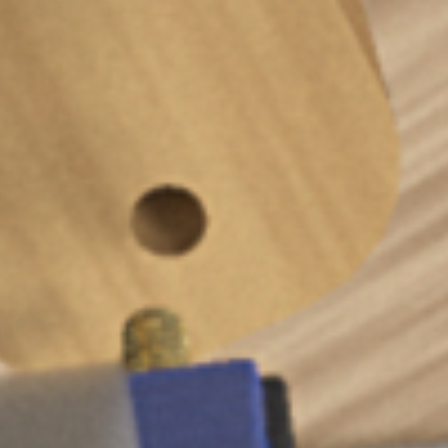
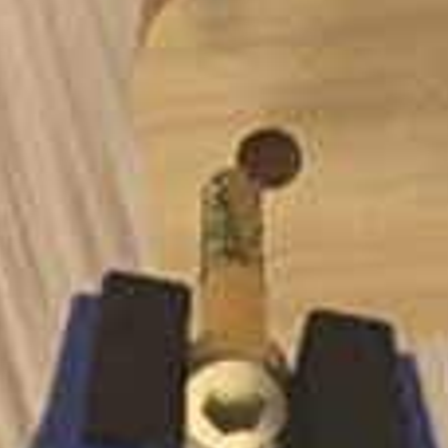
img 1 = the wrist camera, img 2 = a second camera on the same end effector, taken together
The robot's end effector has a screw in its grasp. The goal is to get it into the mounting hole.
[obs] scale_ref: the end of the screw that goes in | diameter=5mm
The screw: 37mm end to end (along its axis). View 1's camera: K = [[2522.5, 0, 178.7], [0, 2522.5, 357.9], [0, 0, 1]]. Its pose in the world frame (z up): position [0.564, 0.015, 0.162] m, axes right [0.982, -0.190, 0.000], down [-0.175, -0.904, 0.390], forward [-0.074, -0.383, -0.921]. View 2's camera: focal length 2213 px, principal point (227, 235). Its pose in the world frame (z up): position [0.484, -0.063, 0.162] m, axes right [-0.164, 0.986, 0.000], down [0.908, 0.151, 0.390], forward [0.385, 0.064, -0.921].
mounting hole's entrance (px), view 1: (168, 221)
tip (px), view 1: (155, 336)
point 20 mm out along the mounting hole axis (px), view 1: (167, 321)
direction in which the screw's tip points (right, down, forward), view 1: [0.00, -0.39, 0.92]
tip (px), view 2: (232, 194)
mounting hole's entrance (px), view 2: (269, 159)
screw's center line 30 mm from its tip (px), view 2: (233, 357)
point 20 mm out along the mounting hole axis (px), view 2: (273, 250)
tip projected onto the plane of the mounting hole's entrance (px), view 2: (232, 135)
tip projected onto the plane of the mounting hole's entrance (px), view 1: (156, 268)
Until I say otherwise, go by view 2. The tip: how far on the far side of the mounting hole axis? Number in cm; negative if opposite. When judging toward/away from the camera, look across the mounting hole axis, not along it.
-0.23
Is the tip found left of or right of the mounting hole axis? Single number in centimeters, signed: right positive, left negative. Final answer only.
-0.32
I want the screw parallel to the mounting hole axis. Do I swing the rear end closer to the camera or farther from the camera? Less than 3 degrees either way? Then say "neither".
neither
